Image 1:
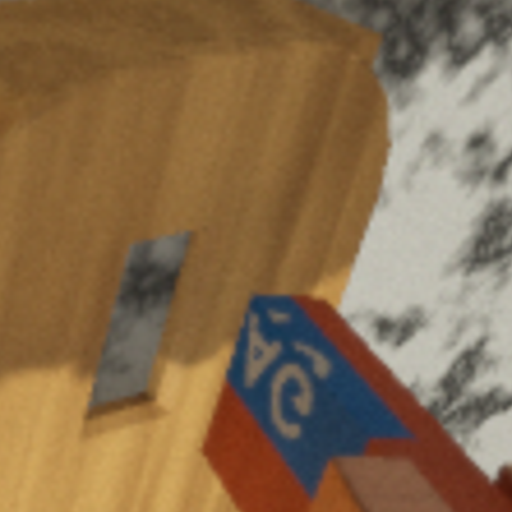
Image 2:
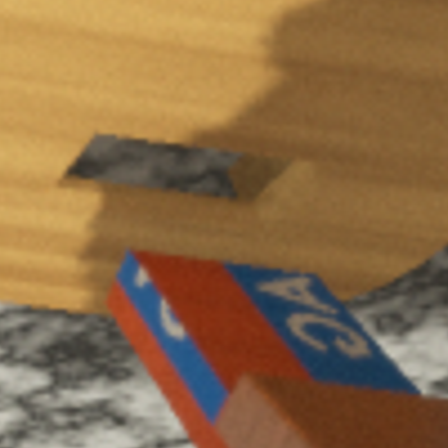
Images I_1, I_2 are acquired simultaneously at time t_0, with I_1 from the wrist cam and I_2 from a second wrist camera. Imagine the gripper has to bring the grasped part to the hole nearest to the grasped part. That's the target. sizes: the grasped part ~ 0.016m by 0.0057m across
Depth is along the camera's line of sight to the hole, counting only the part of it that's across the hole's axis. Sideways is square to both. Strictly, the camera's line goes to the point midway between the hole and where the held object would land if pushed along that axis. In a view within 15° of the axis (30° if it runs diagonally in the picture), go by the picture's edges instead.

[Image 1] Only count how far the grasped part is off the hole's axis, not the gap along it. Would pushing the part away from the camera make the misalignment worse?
Yes
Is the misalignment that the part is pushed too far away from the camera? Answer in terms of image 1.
Yes
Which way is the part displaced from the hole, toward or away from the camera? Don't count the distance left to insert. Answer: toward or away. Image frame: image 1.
away
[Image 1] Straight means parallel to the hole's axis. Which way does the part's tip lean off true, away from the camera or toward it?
Away
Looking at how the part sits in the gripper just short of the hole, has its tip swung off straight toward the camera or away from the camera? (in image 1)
Its tip has swung 17° away from the camera.
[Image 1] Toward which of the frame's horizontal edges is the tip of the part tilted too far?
Toward the top edge
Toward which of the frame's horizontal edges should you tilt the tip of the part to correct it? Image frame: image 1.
Toward the bottom edge
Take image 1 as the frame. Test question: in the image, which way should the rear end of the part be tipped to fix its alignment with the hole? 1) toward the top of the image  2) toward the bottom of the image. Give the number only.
1
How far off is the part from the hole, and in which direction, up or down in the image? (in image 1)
3 mm up
